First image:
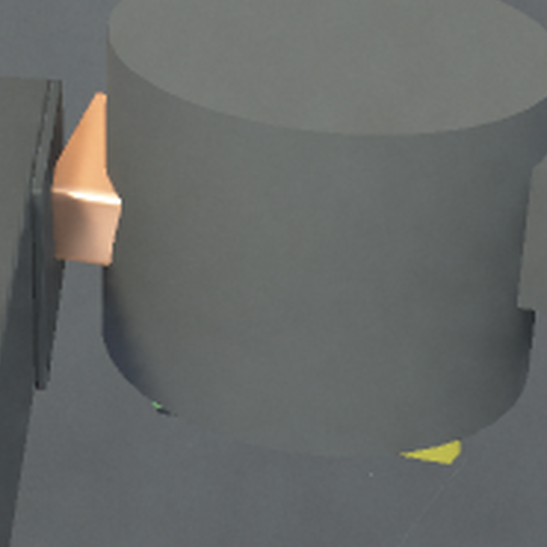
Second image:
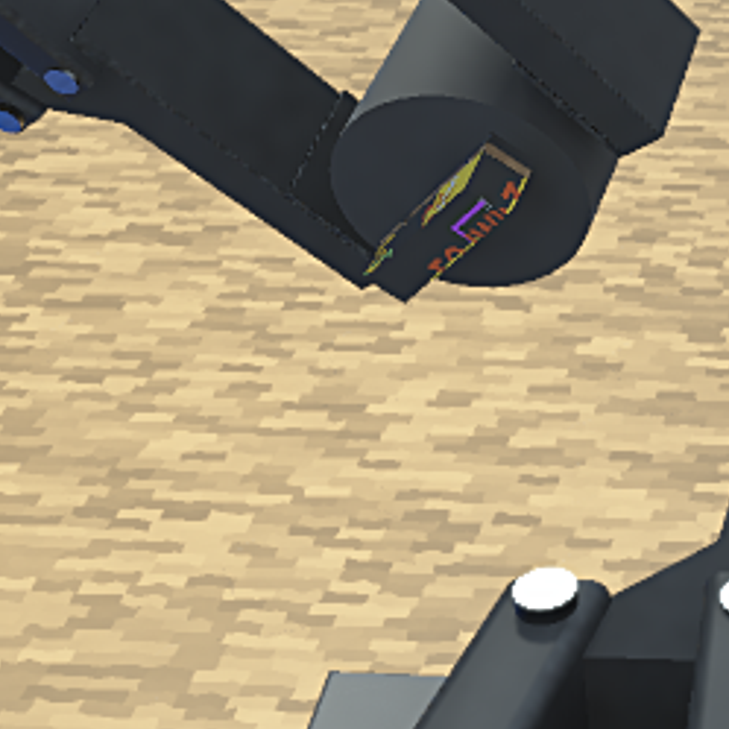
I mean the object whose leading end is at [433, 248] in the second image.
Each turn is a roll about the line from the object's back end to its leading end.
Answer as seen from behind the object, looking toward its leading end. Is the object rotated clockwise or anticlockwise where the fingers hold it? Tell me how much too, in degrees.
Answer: 11° clockwise

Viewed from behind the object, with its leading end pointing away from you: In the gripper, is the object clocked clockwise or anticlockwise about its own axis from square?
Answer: clockwise

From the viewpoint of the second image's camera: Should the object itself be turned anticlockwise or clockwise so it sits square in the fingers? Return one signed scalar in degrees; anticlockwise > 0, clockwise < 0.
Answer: -11

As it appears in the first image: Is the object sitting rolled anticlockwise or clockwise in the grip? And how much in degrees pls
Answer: 11° clockwise
